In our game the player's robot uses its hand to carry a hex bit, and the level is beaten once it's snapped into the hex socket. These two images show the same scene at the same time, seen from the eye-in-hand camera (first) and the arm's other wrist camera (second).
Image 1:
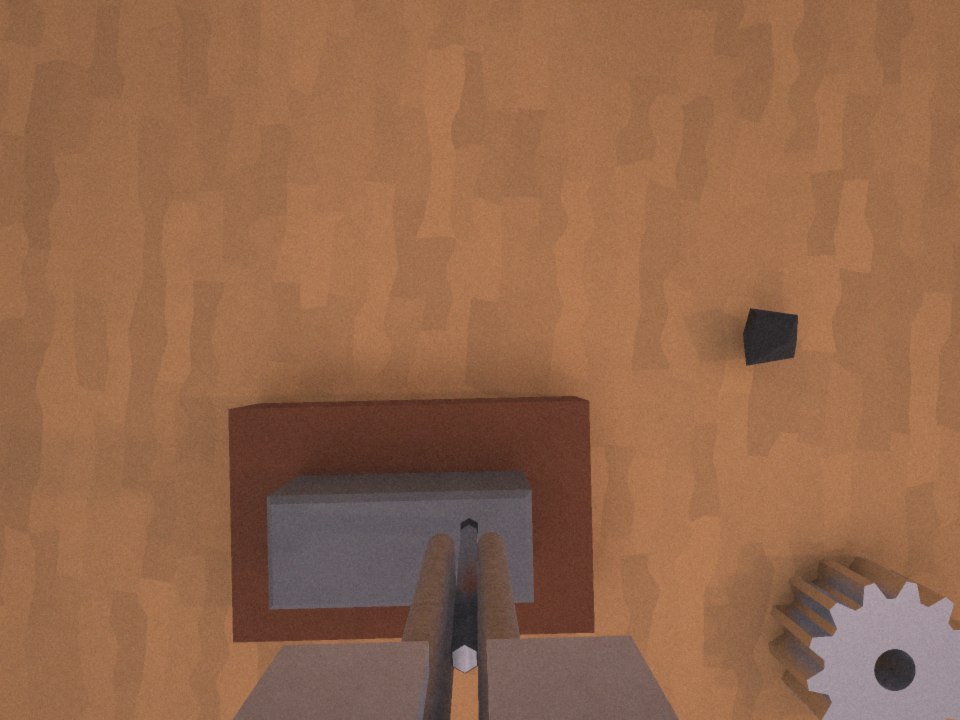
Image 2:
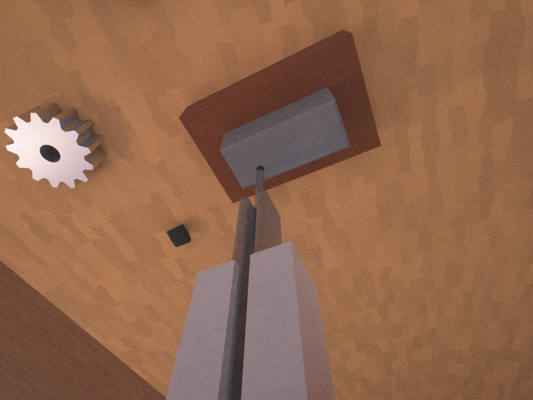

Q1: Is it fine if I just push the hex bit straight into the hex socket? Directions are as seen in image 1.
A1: Yes. It's lined up and straight, so push it straight in.
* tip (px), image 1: (469, 533)
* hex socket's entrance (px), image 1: (469, 528)
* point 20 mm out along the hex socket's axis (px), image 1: (468, 555)
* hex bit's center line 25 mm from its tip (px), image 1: (467, 571)
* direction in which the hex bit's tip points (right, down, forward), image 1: [-0.01, 0.01, 1.00]
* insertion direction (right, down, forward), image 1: [-0.01, 0.01, 1.00]
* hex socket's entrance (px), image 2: (260, 169)
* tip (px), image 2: (260, 172)
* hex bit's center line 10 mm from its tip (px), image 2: (259, 181)
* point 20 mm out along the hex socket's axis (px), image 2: (259, 186)
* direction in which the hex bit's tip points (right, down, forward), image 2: [0.00, -0.56, 0.83]
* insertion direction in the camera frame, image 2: [0.00, -0.56, 0.83]
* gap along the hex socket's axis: 5 mm
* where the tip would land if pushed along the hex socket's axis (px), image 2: (260, 169)
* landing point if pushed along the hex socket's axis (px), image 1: (469, 528)
